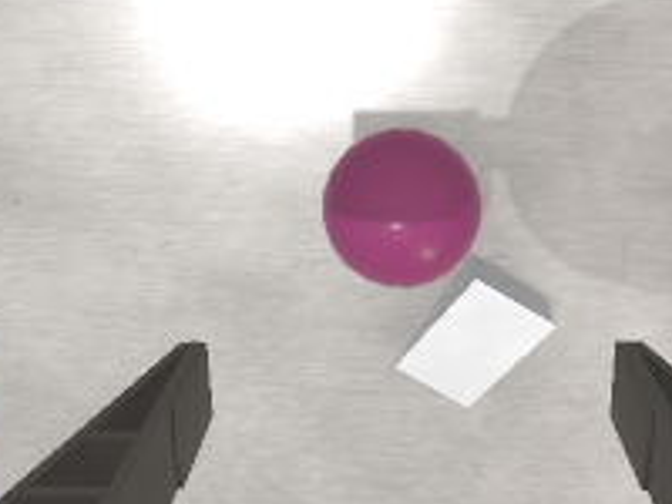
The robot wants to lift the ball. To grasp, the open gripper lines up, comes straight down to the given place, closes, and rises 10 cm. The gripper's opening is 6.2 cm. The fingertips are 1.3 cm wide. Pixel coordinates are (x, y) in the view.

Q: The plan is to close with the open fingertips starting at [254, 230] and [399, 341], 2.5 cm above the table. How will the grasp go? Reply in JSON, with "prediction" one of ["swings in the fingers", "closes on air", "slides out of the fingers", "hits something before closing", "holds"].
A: {"prediction": "closes on air"}
